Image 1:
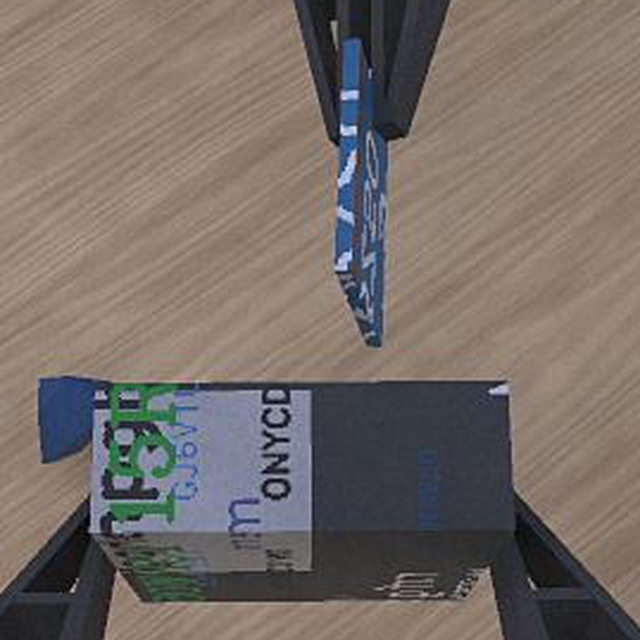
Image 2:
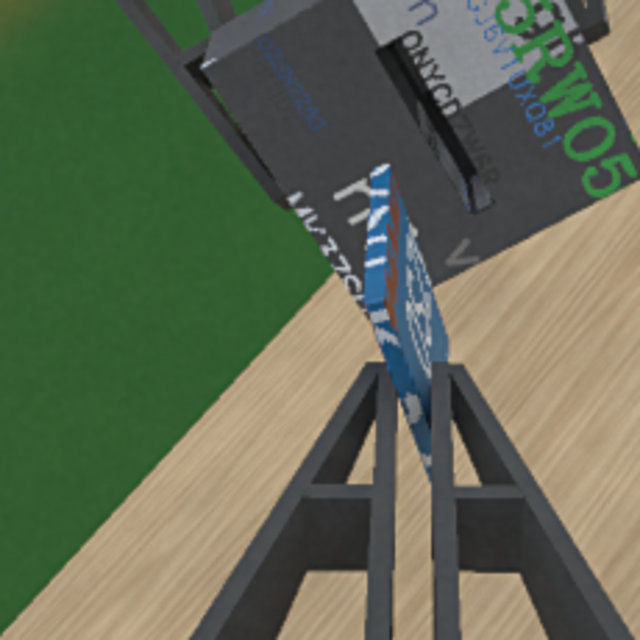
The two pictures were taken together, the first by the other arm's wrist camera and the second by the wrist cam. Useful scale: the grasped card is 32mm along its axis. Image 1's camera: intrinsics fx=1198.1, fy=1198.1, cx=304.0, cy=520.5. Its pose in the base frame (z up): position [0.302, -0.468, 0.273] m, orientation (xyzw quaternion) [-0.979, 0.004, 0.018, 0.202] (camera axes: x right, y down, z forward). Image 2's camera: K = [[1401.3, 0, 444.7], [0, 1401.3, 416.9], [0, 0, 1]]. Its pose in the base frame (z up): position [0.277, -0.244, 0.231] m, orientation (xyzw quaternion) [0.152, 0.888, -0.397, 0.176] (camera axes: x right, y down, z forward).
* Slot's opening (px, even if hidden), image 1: (302, 443)
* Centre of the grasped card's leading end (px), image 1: (359, 312)
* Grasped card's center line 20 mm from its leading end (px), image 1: (364, 173)
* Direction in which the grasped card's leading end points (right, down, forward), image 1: [-0.05, 0.97, -0.25]
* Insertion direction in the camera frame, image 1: [0.01, 0.97, -0.24]
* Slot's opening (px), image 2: (436, 129)
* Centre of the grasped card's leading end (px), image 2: (412, 256)
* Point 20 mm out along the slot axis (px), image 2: (446, 190)
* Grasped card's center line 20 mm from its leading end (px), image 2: (411, 341)
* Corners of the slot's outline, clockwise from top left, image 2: (373, 50), (399, 35), (496, 204), (471, 217)
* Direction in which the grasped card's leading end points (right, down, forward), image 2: [-0.02, -0.55, 0.83]
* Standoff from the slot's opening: 19 mm
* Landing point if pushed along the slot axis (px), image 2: (406, 192)
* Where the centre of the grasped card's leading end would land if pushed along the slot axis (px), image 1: (362, 455)

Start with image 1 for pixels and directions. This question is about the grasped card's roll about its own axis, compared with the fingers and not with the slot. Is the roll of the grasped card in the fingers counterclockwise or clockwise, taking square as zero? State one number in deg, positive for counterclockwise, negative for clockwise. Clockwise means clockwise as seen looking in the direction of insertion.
17.3

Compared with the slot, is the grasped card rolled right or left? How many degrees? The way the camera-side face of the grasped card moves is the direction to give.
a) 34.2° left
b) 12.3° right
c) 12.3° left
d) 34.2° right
c

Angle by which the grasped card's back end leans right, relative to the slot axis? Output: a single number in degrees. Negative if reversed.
3.0

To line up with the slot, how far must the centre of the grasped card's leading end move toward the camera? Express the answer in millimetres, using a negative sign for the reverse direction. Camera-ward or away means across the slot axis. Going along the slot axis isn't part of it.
6
